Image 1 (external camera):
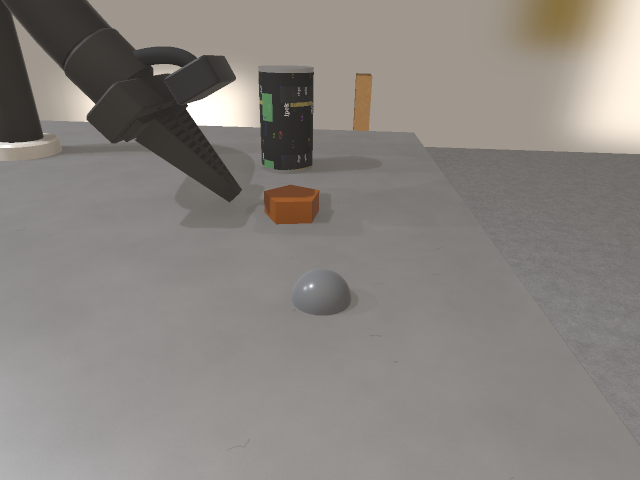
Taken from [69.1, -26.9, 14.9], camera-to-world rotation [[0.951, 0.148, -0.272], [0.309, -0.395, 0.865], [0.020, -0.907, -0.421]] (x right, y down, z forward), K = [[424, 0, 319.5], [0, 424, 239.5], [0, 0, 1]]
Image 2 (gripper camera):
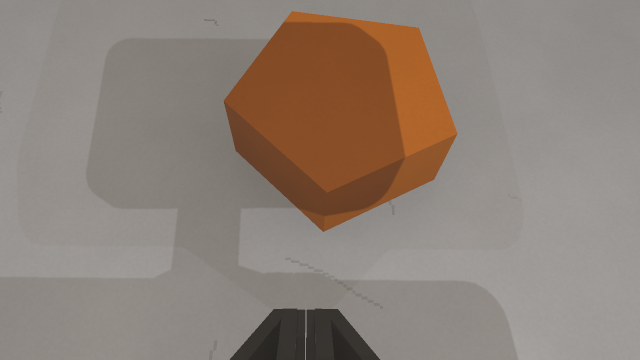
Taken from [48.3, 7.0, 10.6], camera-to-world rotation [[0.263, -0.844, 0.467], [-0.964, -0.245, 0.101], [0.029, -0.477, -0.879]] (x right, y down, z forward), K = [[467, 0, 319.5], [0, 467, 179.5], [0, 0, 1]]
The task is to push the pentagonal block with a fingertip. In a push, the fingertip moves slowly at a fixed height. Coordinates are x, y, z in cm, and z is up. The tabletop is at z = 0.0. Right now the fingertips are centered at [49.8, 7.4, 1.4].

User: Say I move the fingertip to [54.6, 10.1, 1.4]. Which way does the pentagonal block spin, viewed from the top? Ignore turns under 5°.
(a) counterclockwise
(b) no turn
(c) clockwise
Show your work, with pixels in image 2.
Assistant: The push goes from [305, 341] to [252, 109].
In image 2, it goes mostly up.
The center of mass is at [340, 114]. Projected to the push's height, it's at [341, 106].
The push's line passes left of the center of mass.
Pushing up, left of the center of mass, turns it clockwise.
Answer: c

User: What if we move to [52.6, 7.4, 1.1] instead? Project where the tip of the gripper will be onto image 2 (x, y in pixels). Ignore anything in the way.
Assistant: [340, 216]

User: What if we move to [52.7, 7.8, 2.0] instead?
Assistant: [329, 188]
